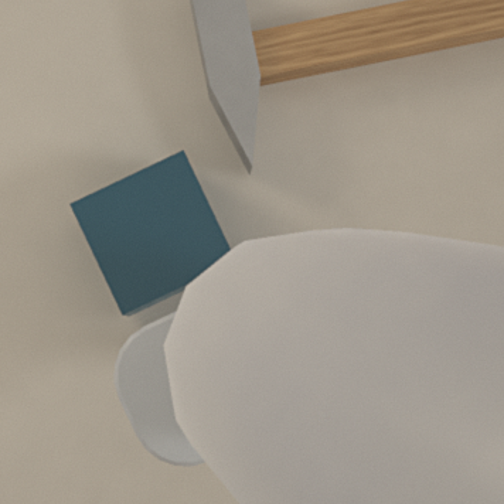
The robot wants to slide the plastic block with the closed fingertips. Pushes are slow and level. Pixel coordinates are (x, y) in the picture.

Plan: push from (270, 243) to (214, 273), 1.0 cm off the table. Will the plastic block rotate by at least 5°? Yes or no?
Yes

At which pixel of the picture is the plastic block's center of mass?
(155, 237)

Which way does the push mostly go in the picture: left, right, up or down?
left
